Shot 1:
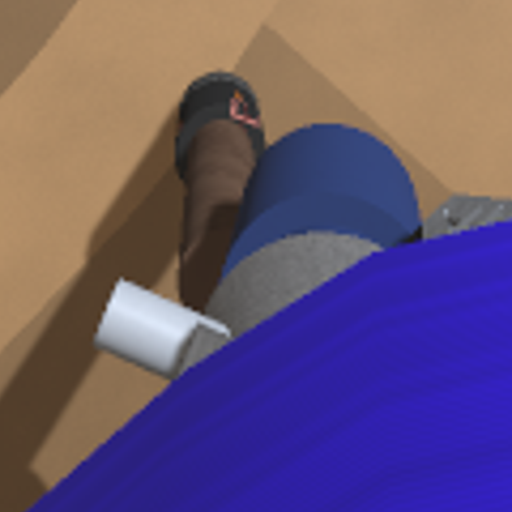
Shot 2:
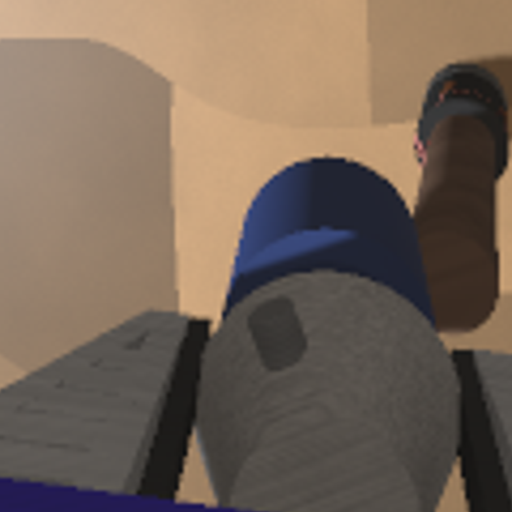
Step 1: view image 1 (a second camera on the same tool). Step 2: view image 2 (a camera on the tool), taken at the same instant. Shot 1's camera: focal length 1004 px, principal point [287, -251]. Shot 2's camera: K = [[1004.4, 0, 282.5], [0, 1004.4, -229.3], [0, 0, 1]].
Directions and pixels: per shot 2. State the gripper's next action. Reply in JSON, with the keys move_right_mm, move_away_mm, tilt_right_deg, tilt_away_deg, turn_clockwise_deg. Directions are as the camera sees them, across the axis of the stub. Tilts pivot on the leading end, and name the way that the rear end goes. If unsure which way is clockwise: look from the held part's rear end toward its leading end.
{"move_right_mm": 15.9, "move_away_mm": -0.1, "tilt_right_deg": -9, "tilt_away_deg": 0, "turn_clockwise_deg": 0}
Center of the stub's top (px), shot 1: [225, 279]
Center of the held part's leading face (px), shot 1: [329, 213]
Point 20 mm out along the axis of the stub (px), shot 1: [228, 347]
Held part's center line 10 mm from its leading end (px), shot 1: [328, 245]
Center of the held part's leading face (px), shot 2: [329, 246]
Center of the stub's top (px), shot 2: [449, 283]
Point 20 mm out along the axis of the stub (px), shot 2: [442, 355]
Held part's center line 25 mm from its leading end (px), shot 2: [327, 342]
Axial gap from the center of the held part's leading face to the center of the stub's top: 1.8 mm
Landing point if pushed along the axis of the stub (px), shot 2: [331, 241]
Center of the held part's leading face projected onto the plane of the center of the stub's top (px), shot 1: [327, 208]

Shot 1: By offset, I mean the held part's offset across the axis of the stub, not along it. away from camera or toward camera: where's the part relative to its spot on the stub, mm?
toward camera, 5.5 mm

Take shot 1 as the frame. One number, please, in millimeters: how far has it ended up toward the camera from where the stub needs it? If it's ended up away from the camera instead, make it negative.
+5.5 mm

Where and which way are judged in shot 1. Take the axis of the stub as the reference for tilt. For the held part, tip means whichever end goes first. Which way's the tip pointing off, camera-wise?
Toward the camera.

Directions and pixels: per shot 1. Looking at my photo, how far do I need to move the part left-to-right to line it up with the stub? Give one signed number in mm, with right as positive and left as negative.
-14.9 mm

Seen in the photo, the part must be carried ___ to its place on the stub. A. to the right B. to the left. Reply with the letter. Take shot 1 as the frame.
B
